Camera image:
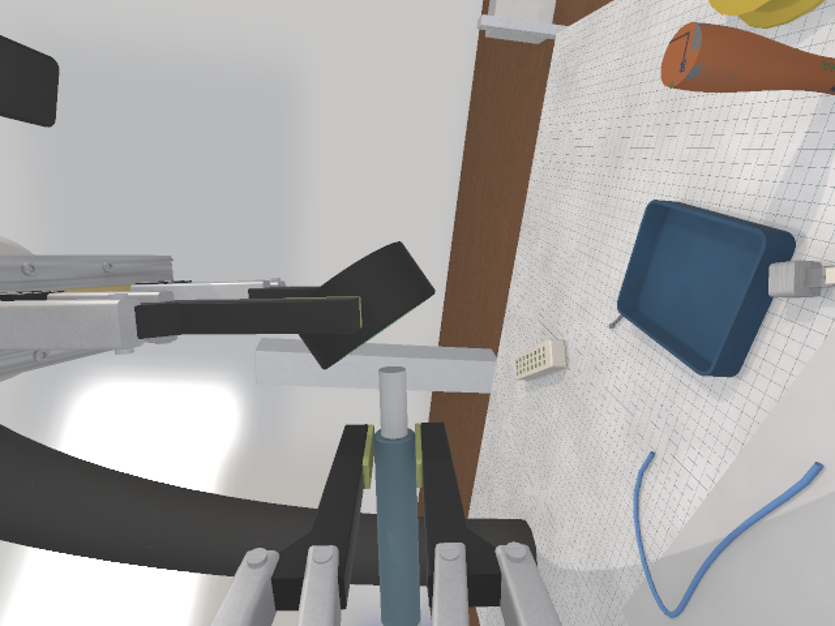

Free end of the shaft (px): x=392, y=369
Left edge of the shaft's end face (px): x=378, y=370
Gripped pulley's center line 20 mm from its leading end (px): x=348, y=285
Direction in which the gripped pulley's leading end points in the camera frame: [0.57, 0.82, -0.01]
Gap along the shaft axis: 13.1 mm
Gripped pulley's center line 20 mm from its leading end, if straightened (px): x=378, y=274
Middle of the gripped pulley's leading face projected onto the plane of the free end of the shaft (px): x=382, y=367

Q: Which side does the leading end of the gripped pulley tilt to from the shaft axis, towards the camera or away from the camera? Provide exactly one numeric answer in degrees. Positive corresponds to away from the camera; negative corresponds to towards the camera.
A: -9.3

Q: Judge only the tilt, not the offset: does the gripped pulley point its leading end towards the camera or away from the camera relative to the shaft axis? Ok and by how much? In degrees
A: Towards, 9.3°

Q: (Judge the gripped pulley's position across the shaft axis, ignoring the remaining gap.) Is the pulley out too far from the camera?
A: Yes

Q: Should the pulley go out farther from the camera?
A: No

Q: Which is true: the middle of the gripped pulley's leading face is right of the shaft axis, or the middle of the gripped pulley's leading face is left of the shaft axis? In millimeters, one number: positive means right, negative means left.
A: -3.5

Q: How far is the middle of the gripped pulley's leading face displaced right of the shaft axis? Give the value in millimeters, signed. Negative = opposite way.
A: -3.5
